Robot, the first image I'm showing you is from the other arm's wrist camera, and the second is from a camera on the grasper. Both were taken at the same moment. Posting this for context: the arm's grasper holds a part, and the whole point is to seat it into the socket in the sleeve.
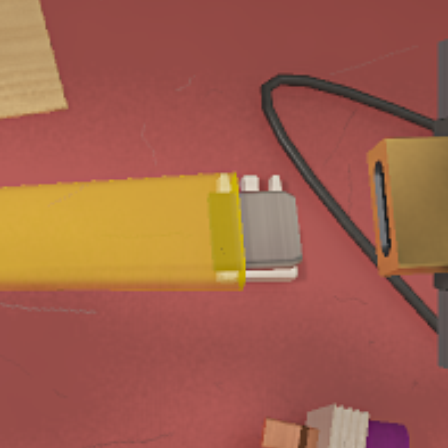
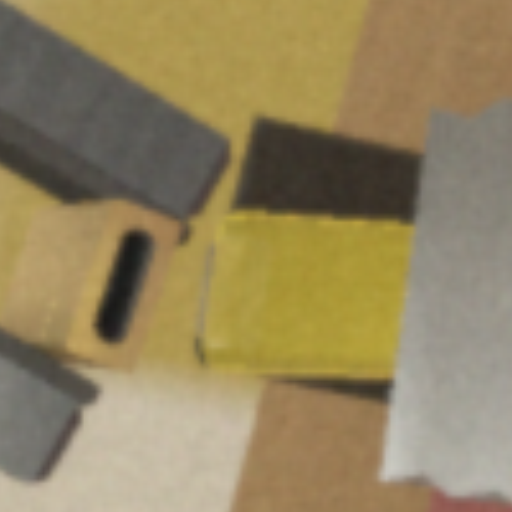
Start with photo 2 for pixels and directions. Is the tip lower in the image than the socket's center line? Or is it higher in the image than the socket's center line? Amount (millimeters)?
lower, 0.5 mm
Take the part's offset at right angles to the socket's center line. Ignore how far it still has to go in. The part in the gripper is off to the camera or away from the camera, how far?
Away from the camera, 4.9 mm.
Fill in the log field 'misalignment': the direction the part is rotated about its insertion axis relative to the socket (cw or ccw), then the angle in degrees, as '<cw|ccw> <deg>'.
ccw 11
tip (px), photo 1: (297, 229)
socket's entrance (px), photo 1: (382, 208)
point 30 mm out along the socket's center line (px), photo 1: (104, 219)
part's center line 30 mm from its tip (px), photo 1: (22, 237)
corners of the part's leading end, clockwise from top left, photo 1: (294, 193), (302, 260), (299, 265), (291, 199)
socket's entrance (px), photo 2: (124, 286)
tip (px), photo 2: (211, 292)
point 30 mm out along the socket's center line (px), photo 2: (254, 287)
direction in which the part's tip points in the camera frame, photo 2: [-0.34, -0.05, 0.94]
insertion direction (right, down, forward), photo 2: [-0.34, -0.04, 0.94]
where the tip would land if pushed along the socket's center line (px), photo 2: (176, 291)
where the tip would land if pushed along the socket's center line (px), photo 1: (370, 226)
